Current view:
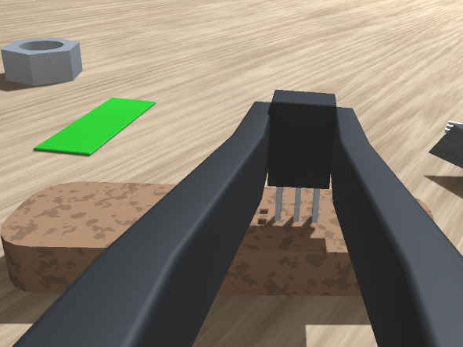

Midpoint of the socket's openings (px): (244, 215)
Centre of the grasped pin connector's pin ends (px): (296, 215)
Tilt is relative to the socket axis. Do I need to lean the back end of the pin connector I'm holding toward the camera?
Yes.
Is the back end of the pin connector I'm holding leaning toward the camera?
No.
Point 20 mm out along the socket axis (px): (244, 152)
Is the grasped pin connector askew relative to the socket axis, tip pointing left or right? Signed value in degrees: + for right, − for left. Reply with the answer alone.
-2
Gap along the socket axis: 0.2 cm
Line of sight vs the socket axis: 56°
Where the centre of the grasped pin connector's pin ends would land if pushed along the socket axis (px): (296, 220)
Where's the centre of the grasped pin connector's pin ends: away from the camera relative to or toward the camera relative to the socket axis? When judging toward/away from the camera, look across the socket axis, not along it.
Toward
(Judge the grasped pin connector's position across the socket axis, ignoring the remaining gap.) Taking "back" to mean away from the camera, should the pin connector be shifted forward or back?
back
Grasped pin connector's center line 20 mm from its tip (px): (301, 149)
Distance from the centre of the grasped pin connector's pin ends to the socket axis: 1.5 cm
